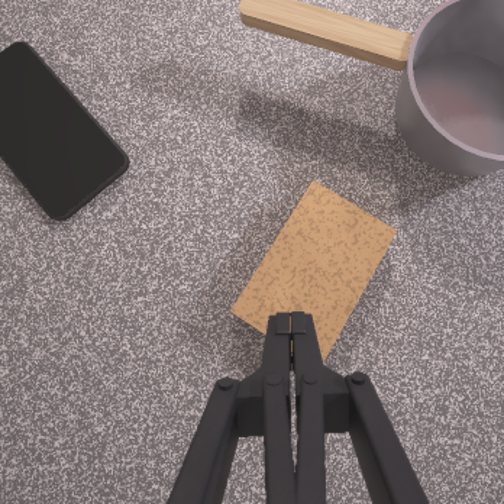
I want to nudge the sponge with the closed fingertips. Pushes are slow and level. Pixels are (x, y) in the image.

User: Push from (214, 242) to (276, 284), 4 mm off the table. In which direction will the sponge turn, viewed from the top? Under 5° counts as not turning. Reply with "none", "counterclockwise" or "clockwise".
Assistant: counterclockwise
